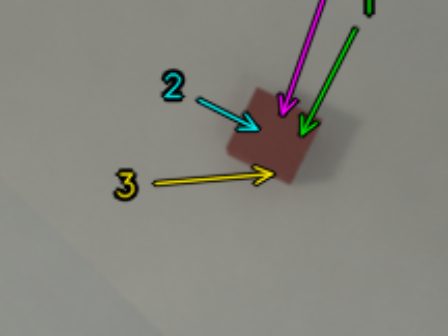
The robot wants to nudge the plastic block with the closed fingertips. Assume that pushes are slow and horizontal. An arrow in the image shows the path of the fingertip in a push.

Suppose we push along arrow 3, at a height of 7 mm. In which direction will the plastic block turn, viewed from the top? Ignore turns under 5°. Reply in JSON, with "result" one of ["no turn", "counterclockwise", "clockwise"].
{"result": "counterclockwise"}
